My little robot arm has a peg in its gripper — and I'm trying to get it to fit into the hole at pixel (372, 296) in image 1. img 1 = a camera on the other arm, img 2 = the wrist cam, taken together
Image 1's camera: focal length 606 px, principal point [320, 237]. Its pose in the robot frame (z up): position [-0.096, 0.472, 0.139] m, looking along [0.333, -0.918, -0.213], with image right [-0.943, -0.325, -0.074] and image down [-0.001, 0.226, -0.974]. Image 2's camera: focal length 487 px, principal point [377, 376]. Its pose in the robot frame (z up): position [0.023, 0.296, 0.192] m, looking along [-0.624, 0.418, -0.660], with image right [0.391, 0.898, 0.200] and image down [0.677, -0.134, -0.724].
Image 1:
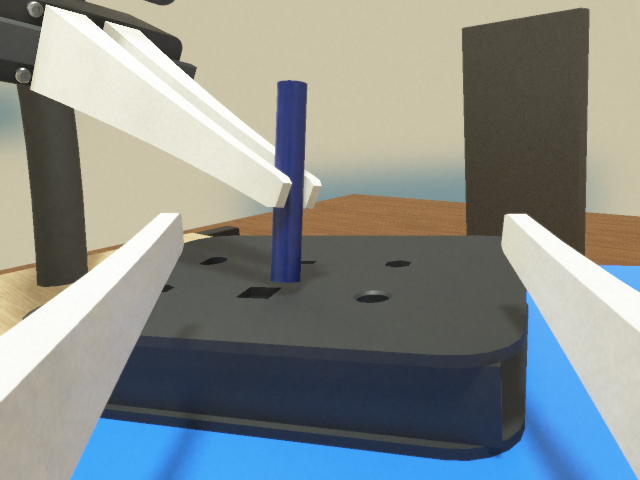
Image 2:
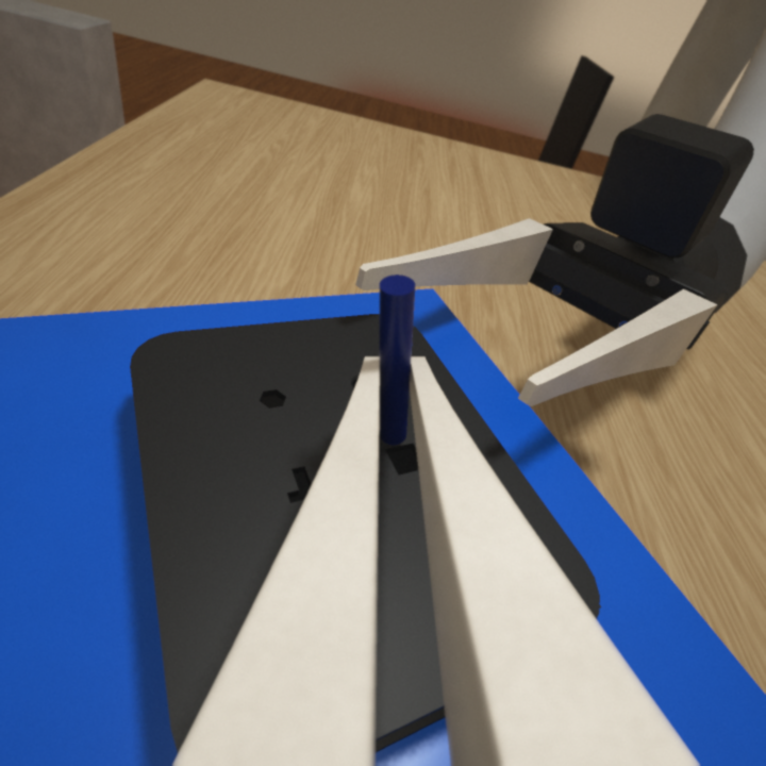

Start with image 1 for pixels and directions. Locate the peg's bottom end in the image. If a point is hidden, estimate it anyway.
[285, 281]

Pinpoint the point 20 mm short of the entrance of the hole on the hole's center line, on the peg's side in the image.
[367, 205]

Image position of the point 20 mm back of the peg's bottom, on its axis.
[288, 193]

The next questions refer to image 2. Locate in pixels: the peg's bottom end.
[393, 434]

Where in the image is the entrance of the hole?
[365, 384]

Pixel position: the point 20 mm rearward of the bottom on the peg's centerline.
[394, 378]

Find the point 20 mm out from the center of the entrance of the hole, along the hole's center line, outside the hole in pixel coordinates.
[379, 328]

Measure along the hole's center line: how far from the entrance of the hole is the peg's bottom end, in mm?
2.5 mm

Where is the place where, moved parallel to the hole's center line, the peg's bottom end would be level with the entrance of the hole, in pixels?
[390, 440]

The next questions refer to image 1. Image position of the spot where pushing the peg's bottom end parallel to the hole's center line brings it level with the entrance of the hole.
[286, 291]

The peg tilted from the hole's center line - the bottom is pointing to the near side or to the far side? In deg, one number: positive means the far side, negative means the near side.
-10

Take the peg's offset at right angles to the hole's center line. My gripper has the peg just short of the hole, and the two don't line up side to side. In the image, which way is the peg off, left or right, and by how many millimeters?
Left, 19.0 mm

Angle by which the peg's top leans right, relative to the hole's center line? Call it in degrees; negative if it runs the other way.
6

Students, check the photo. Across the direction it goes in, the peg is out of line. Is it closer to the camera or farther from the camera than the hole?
Farther

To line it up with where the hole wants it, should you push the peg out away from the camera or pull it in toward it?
Pull in
